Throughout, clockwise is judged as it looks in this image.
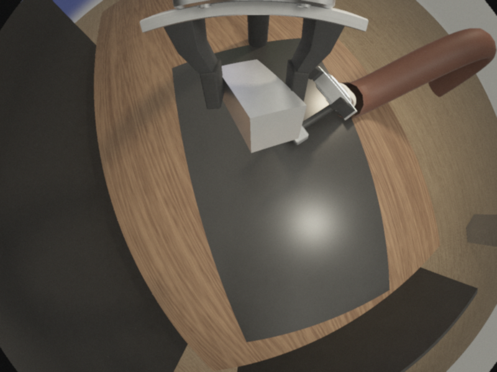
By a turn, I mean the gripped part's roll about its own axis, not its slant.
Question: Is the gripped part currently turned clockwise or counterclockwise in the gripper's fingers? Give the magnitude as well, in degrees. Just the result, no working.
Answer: counterclockwise, 23 degrees

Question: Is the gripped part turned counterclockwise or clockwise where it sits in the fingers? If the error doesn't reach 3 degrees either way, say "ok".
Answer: counterclockwise
